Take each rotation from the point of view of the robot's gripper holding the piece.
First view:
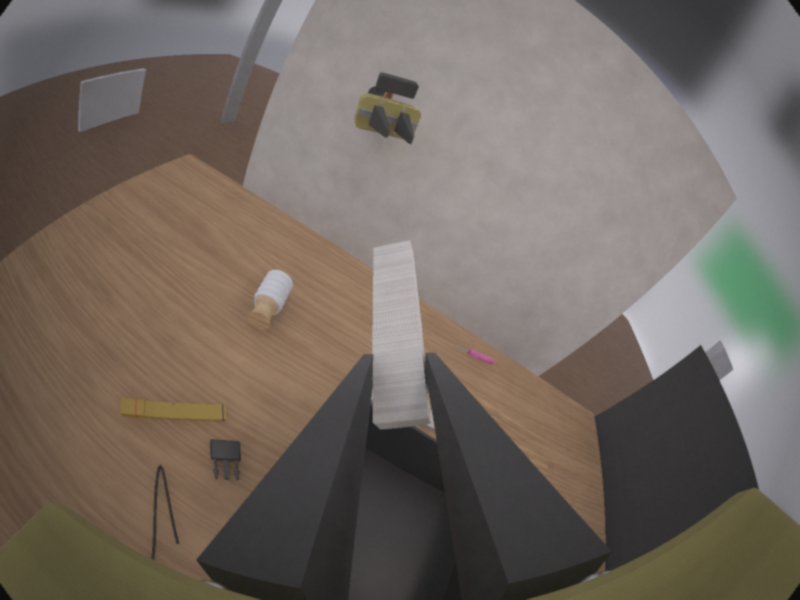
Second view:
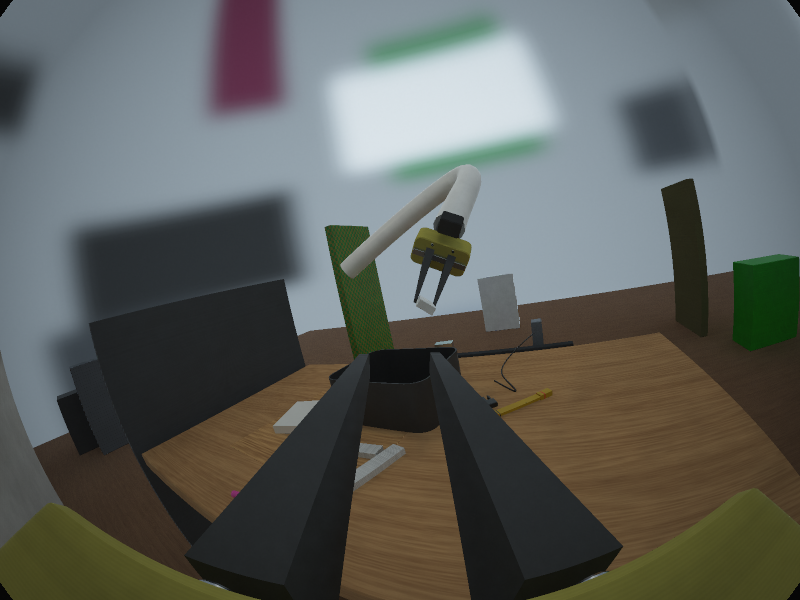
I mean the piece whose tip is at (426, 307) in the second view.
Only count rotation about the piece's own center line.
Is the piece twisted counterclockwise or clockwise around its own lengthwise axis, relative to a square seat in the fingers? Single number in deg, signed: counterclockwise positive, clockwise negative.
11.9
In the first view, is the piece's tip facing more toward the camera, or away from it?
Away
